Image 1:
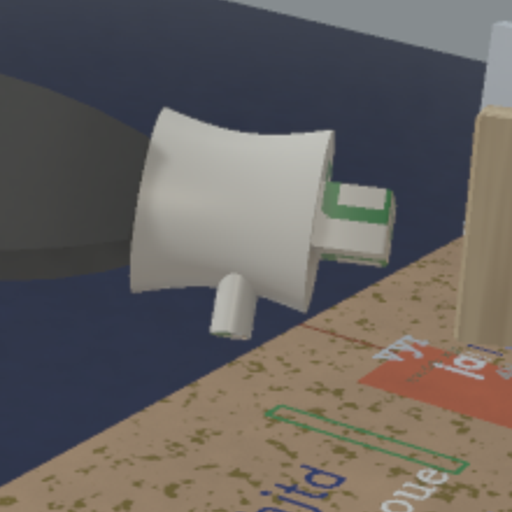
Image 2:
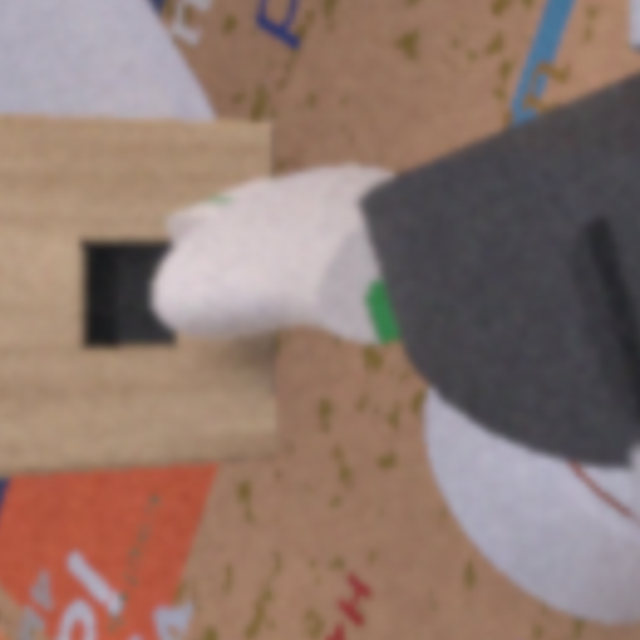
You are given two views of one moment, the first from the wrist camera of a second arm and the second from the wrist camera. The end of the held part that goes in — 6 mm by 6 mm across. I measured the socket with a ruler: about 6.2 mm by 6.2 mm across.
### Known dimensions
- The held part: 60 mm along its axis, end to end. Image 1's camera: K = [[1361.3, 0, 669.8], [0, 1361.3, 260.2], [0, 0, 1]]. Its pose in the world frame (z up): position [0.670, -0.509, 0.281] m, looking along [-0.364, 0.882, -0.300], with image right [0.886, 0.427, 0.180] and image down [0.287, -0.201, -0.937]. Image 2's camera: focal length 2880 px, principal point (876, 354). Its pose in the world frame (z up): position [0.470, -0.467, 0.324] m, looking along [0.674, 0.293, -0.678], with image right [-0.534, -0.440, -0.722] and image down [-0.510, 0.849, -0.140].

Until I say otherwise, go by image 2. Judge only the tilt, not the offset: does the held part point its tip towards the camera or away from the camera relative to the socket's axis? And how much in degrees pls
away, 1°
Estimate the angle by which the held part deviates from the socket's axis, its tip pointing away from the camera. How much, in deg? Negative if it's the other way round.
+1
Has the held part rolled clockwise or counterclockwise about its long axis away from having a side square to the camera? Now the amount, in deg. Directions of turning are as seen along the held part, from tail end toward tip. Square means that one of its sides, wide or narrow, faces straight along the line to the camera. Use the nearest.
counterclockwise, 20°
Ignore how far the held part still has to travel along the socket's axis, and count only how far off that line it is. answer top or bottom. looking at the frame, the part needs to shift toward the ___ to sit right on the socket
bottom
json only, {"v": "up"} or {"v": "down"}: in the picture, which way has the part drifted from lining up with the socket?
{"v": "up"}
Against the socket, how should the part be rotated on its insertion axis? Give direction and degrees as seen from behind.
Clockwise 20°
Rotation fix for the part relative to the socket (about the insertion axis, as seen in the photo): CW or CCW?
CW
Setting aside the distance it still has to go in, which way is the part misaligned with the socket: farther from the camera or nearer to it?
Farther
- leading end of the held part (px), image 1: (390, 229)
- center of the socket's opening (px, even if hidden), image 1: (469, 215)
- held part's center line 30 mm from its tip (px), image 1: (52, 186)
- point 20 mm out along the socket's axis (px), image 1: (252, 191)
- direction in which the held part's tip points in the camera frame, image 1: [0.99, 0.12, 0.11]
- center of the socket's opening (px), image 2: (129, 293)
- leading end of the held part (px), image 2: (224, 249)
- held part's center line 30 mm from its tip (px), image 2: (559, 249)
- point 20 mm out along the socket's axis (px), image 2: (333, 294)
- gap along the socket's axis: 7.0 mm
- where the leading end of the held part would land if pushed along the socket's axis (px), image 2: (156, 250)
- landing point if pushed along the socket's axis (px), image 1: (466, 237)
